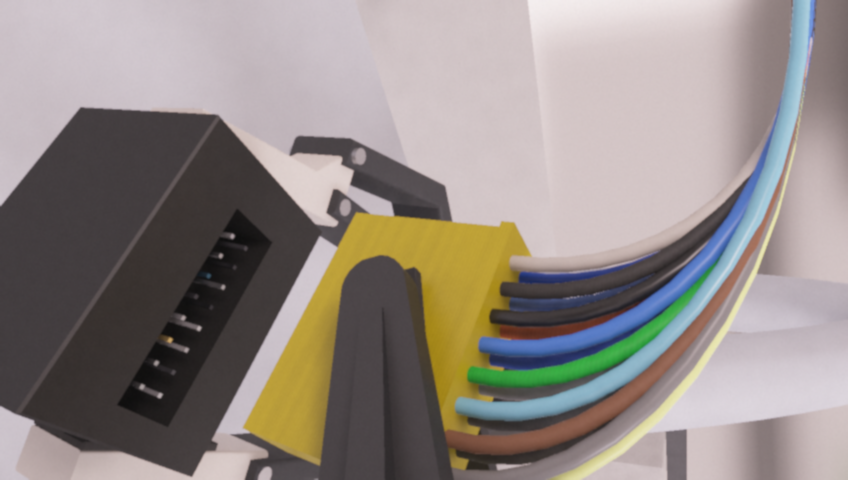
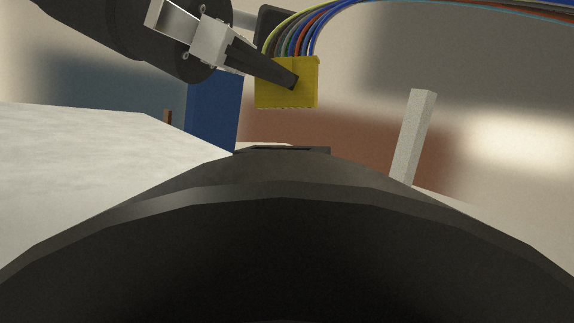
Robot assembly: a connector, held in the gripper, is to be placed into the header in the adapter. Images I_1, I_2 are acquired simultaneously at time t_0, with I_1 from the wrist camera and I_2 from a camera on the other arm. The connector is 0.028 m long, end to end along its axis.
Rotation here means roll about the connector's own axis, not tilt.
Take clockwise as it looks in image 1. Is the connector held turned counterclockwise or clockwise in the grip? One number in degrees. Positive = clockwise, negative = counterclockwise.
4
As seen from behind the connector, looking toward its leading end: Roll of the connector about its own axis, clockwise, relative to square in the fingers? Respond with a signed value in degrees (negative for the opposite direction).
4
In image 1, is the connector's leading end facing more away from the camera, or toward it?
away
